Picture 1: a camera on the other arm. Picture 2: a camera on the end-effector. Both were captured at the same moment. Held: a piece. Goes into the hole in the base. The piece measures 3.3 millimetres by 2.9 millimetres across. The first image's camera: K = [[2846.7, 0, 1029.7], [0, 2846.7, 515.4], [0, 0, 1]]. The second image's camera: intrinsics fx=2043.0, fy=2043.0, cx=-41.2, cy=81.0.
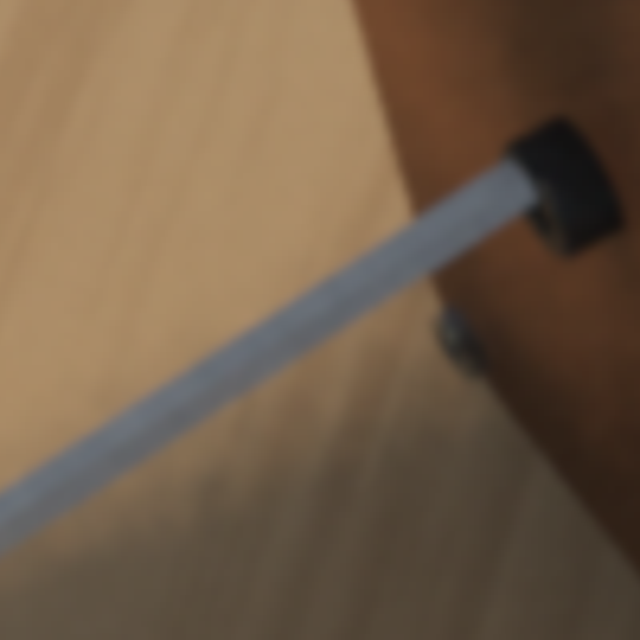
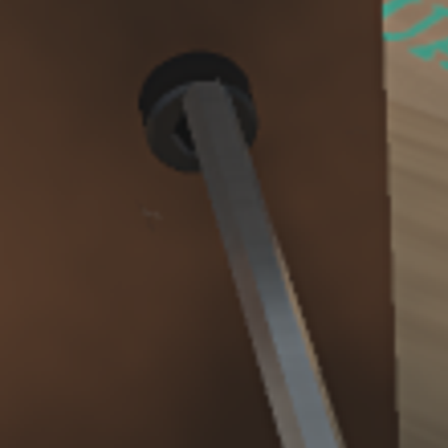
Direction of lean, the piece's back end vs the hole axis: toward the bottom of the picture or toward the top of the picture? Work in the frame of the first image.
down
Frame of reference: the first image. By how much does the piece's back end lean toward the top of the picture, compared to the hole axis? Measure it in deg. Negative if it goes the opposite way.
-4
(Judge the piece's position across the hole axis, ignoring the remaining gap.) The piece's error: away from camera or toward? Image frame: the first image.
Toward the camera.
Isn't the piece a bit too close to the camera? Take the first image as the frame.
Yes
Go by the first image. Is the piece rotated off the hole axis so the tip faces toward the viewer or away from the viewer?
toward
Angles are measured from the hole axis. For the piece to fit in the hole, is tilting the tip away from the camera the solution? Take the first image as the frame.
Yes
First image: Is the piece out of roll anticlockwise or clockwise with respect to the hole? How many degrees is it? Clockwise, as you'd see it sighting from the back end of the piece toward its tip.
clockwise, 7°
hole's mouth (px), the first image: (531, 205)
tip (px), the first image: (524, 179)
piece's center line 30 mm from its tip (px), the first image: (79, 471)
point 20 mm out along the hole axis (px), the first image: (232, 371)
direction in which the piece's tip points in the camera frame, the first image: [0.77, -0.57, 0.29]
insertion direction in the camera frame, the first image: [0.80, -0.51, 0.33]
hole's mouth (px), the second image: (202, 131)
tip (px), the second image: (205, 96)
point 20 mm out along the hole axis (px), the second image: (248, 320)
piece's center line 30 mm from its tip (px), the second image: (305, 420)
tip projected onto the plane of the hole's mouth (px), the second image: (204, 94)
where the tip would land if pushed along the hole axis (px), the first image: (527, 177)
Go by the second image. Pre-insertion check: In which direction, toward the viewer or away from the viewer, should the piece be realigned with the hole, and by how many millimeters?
Away from the viewer, 3 mm
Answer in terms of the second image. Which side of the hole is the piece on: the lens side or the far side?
the lens side
